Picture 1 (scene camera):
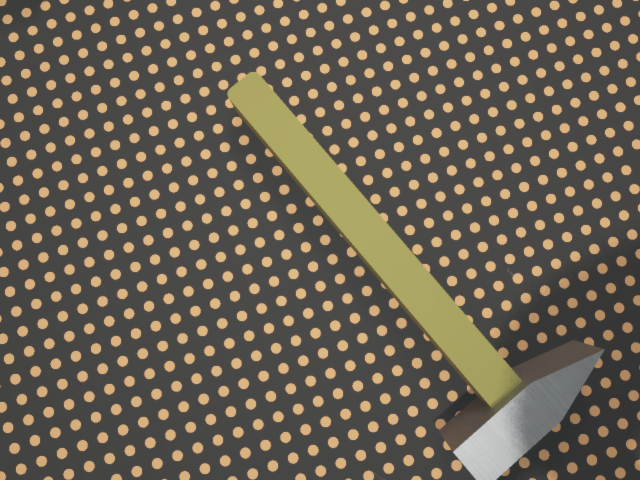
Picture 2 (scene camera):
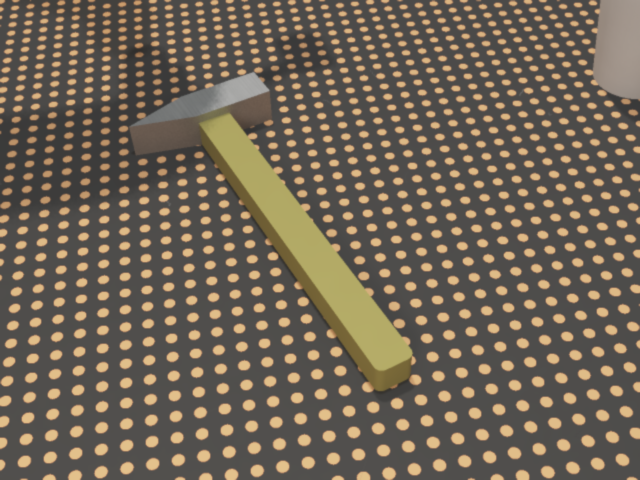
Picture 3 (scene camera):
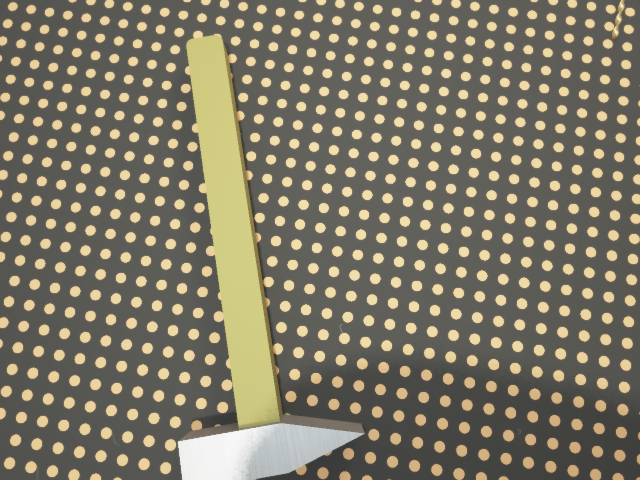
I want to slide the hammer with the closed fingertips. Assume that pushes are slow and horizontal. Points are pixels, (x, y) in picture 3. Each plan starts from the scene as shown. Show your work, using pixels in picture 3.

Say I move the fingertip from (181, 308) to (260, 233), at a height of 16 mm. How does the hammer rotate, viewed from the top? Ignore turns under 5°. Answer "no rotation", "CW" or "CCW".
Center of mass: (254, 414)
Looking along the push, its line passes 69 mm left of the center of mass.
Pushing on the left turns it clockwise.
Answer: CW

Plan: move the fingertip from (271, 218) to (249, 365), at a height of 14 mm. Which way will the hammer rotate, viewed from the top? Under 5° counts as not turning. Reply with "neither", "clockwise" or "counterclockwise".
Center of mass: (254, 414)
Looking along the push, its line passes 6 mm right of the center of mass.
Pushing on the right turns it counterclockwise.
Answer: counterclockwise

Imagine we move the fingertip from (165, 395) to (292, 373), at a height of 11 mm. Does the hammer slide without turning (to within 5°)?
Center of mass: (254, 414)
Looking along the push, its line passes 17 mm left of the center of mass.
Pushing on the left turns it clockwise.
Answer: No.

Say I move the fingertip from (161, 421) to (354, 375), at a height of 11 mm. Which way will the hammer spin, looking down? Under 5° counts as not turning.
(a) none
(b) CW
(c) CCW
Center of mass: (254, 414)
Looking along the push, its line passes 8 mm left of the center of mass.
Pushing on the left turns it clockwise.
Answer: b

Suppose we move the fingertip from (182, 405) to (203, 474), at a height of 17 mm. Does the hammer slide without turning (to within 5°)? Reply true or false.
Center of mass: (254, 414)
Looking along the push, its line passes 34 mm right of the center of mass.
Pushing on the right turns it counterclockwise.
Answer: false

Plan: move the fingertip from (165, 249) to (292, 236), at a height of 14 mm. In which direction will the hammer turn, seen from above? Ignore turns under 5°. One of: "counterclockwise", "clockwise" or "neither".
Center of mass: (254, 414)
Looking along the push, its line passes 95 mm left of the center of mass.
Pushing on the left turns it clockwise.
Answer: clockwise

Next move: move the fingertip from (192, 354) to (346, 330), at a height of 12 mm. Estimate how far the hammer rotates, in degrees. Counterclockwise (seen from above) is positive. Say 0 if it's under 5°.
Center of mass: (254, 414)
Looking along the push, its line passes 36 mm left of the center of mass.
Pushing on the left turns it clockwise.
Answer: -57

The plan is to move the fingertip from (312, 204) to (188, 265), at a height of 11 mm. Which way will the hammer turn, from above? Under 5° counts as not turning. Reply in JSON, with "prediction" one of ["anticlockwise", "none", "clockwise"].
Center of mass: (254, 414)
Looking along the push, its line passes 90 mm right of the center of mass.
Pushing on the right turns it counterclockwise.
Answer: {"prediction": "anticlockwise"}
